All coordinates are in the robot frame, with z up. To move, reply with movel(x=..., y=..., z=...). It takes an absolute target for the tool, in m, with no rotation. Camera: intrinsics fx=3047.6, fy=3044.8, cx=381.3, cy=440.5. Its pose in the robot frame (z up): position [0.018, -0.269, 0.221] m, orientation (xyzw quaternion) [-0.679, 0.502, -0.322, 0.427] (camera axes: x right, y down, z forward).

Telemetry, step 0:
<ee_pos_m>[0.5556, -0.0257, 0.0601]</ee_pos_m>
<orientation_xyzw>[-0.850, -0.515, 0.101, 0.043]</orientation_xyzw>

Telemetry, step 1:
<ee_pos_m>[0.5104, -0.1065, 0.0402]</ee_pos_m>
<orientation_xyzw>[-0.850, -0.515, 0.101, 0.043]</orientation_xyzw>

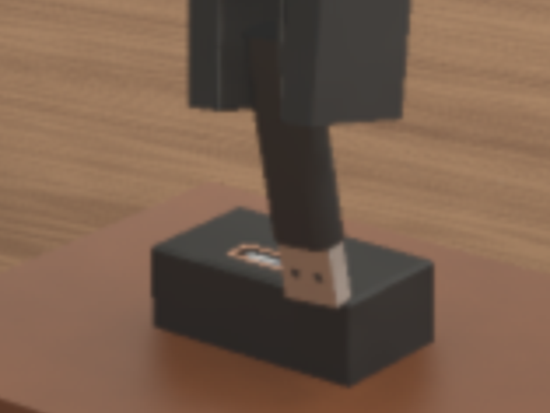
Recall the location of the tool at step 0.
[0.5556, -0.0257, 0.0601]

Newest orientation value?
[-0.850, -0.515, 0.101, 0.043]

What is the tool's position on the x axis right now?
0.5104

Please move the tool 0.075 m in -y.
movel(x=0.5104, y=-0.1815, z=0.0402)
